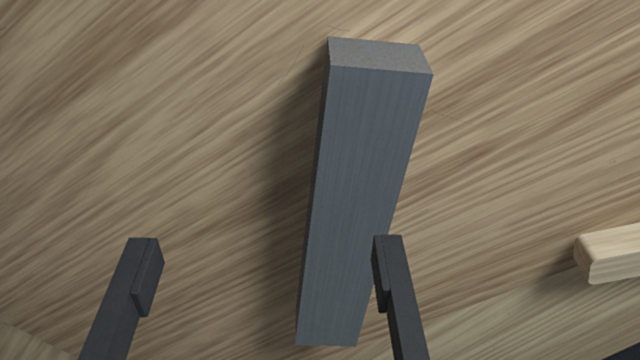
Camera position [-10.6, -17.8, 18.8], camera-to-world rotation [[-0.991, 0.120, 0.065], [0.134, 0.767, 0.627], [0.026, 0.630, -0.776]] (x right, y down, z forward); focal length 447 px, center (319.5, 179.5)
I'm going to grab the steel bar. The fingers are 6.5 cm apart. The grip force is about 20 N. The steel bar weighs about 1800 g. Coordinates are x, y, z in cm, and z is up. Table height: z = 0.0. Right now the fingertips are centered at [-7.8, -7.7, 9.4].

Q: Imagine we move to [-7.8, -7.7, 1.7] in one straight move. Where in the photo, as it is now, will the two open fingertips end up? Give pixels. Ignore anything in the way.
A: [204, 119] and [351, 119]

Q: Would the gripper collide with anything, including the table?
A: Yes.

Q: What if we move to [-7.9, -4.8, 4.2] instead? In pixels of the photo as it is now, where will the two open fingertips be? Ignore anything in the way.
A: [216, 204] and [363, 203]

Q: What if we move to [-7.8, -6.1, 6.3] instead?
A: [196, 217] and [365, 215]
